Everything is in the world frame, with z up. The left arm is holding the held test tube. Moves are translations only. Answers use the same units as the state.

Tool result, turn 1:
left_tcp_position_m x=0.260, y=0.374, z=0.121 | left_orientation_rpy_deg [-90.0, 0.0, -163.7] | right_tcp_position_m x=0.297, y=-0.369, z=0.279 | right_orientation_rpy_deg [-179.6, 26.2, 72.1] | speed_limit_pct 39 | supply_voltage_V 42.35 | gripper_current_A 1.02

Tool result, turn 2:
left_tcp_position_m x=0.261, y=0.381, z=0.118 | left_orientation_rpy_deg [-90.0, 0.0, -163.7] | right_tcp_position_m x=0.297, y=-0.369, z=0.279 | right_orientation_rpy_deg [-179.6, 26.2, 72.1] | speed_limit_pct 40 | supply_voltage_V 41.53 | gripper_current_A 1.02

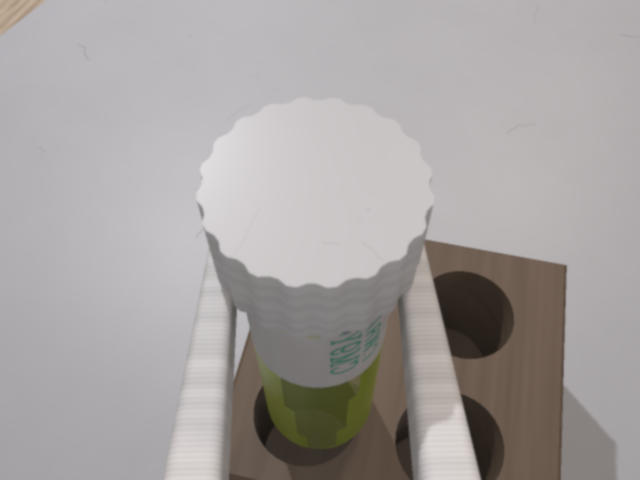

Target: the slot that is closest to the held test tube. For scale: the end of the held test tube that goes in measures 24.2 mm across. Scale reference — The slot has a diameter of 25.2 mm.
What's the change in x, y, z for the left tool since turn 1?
x=0.001, y=0.007, z=-0.003
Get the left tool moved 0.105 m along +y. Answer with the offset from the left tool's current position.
x=0.000, y=0.105, z=0.000
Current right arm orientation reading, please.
[-179.6, 26.2, 72.1]
